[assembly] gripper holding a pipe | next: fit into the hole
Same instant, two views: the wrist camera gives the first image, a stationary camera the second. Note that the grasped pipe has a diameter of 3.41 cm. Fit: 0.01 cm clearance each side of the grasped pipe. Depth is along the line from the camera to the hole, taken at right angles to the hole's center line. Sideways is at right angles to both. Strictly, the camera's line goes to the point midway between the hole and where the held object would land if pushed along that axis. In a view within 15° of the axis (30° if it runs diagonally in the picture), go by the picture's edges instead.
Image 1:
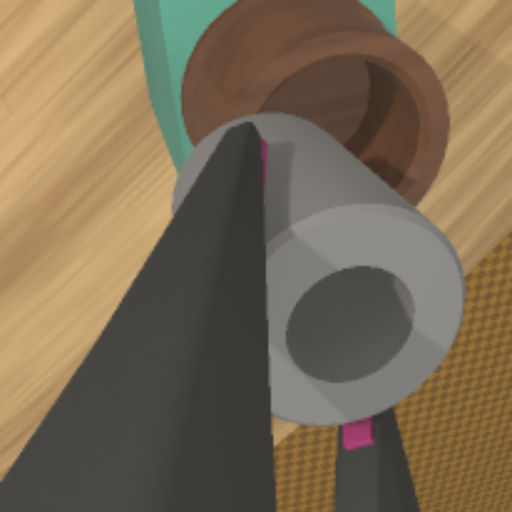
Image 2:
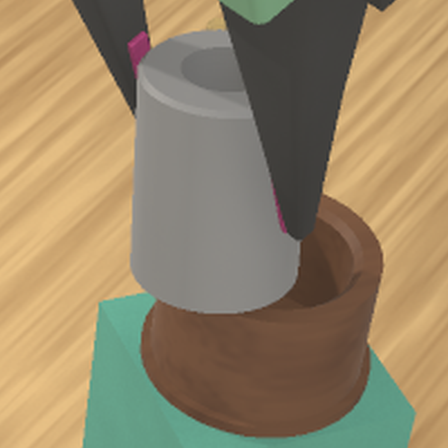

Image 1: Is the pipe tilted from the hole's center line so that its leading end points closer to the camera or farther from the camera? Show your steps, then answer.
Leading end at (265, 203)
30 mm back along its center line: (315, 275)
If it were straight, that would be at (321, 296)
The difference has a component of 19.1 px closer to the camera
At about 5.15 px/mm, that's 19.1 / 5.15 = 3.7 mm
Its tail end leans asin(3.7 / 30) = 7° that way, so its leading end points farther from the camera
Answer: farther
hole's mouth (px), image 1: (341, 148)
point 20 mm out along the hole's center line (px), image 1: (384, 197)
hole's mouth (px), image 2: (273, 249)
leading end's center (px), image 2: (213, 265)
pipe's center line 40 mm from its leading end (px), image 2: (224, 93)
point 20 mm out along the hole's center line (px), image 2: (287, 174)
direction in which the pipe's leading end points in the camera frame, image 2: [-0.01, 0.83, 0.56]
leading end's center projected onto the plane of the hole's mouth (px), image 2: (211, 279)
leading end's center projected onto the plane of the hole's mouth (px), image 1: (259, 193)
